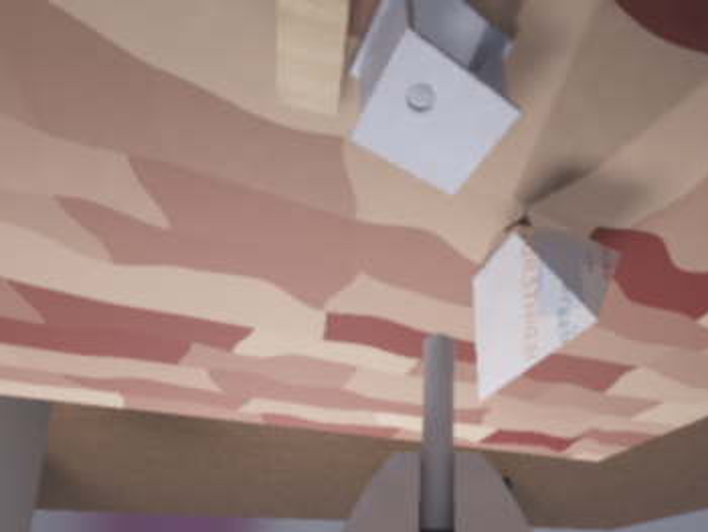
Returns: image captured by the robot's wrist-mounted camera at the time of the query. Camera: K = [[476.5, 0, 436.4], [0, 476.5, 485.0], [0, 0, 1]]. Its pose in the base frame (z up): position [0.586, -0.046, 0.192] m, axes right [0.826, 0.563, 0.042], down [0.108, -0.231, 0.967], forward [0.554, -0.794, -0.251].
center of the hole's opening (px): (421, 98)
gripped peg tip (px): (439, 337)
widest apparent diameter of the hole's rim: 30 px
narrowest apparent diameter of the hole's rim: 28 px
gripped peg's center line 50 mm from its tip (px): (436, 523)
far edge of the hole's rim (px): (422, 112)
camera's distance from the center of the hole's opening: 19.8 cm
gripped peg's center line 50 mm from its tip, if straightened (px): (448, 521)
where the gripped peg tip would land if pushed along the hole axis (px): (427, 87)
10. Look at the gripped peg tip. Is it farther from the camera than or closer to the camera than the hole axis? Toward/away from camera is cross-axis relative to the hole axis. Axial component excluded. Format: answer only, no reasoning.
closer
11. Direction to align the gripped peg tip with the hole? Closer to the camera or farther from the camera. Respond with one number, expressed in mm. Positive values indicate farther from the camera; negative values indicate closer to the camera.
+3
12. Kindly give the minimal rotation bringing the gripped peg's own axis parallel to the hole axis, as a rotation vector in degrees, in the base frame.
[-5, 1, 0]
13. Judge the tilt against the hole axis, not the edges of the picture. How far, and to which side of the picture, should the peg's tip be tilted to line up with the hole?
4° to the left
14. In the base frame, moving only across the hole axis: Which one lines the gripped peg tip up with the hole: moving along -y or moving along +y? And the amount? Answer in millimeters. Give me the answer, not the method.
-y, 4 mm
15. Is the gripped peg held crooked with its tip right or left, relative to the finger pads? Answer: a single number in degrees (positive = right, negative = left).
+1
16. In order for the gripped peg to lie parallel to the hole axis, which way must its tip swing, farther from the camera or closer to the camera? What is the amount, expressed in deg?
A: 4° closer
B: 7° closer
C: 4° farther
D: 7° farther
C
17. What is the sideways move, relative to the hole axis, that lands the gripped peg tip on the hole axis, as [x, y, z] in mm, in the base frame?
[0.1, -3.8, 0.0]
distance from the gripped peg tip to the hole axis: 4 mm
